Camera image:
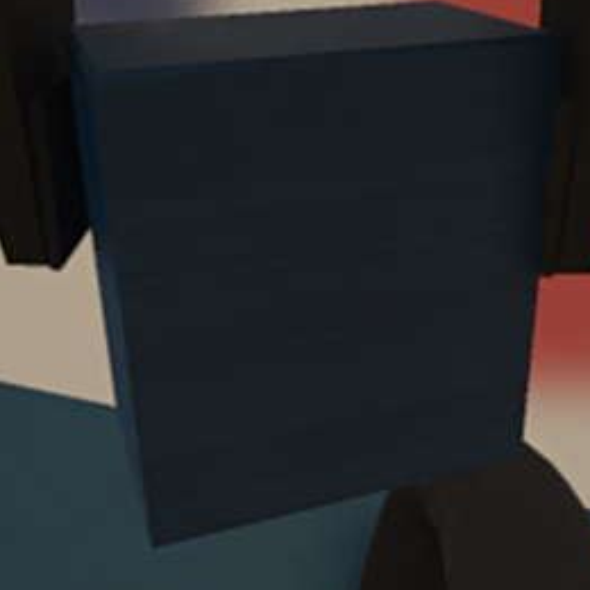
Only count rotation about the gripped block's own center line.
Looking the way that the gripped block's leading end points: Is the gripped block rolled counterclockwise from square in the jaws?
yes
